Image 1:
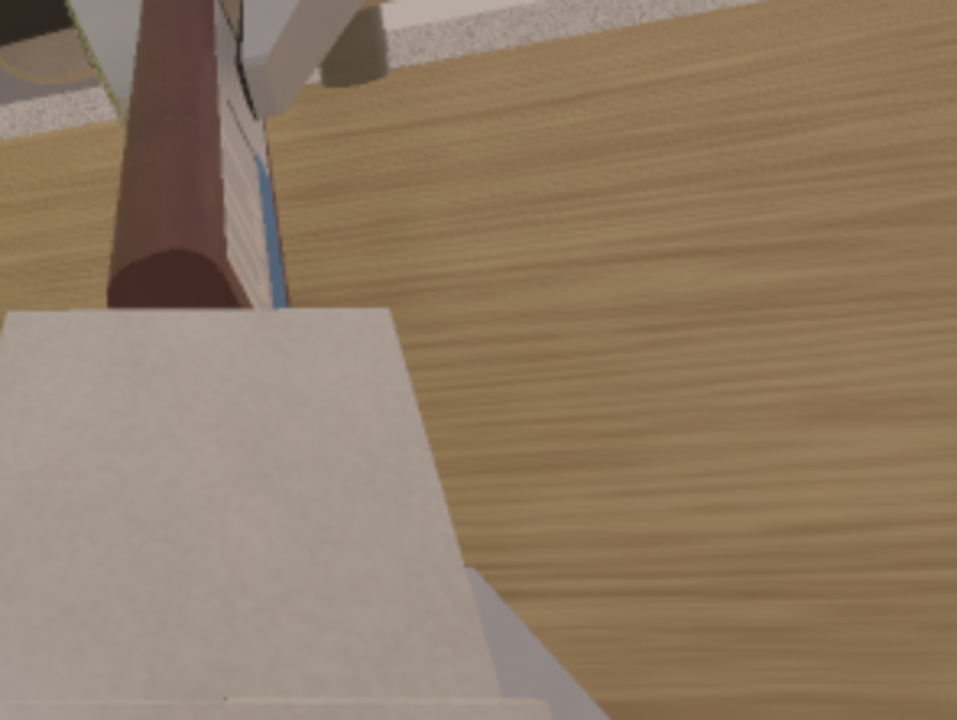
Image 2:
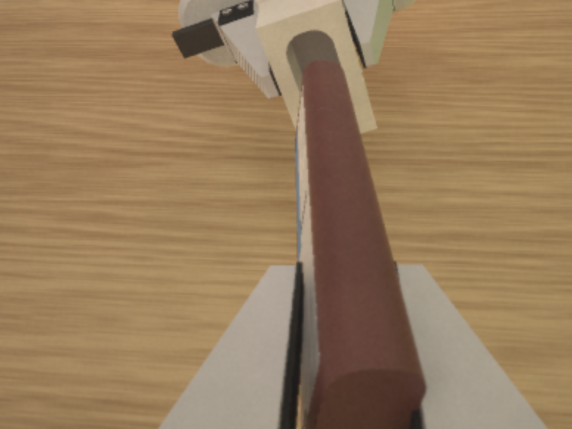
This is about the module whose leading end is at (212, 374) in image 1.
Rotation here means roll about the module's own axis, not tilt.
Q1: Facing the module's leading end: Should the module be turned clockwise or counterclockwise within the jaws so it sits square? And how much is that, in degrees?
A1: 9° clockwise
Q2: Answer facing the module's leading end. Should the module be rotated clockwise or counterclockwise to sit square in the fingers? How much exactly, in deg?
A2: 9° clockwise
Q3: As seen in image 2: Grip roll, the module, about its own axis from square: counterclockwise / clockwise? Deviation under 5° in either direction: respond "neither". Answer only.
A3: Clockwise
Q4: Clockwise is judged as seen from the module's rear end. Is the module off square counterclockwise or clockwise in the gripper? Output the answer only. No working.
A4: Clockwise
